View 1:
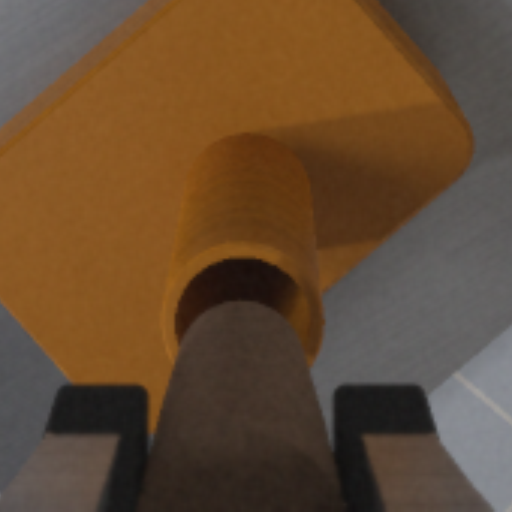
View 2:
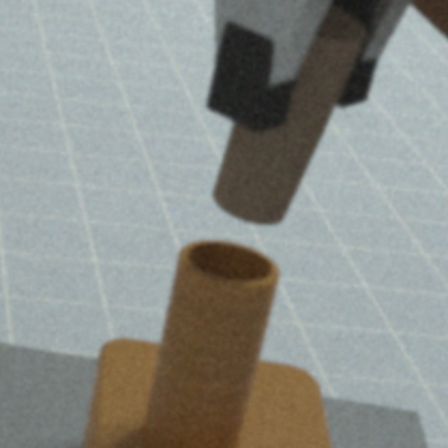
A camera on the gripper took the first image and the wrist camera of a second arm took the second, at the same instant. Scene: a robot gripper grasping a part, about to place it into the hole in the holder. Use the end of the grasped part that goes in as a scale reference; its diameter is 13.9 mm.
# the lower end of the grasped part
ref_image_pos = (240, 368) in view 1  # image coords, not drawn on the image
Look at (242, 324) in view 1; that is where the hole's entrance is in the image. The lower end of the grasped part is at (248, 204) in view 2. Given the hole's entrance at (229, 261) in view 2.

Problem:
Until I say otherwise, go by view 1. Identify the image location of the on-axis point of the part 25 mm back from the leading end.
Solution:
(240, 491)
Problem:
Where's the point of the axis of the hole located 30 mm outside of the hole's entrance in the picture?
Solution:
(236, 508)
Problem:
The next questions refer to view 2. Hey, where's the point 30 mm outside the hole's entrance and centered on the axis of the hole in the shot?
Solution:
(268, 90)
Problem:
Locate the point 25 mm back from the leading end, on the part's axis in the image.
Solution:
(300, 66)
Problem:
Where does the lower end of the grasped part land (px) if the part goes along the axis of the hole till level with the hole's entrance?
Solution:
(235, 264)
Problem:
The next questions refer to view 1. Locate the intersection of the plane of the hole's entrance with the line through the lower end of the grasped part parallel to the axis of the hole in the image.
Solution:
(242, 313)
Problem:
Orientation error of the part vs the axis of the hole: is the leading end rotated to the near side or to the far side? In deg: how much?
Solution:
far side, 9°
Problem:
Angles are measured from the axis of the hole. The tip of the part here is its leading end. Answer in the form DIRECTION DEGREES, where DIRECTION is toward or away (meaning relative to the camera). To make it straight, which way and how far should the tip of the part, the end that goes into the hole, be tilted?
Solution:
toward 9
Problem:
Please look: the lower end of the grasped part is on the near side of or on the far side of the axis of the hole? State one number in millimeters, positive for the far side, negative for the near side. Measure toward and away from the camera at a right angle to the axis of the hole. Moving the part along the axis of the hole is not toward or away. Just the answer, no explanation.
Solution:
-1.2
